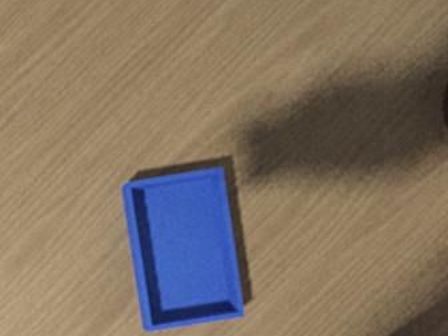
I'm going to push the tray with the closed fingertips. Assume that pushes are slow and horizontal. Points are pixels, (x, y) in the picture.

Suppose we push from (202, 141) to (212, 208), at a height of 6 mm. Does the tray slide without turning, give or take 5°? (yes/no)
no

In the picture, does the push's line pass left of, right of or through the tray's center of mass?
Right of it

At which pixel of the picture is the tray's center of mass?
(180, 251)
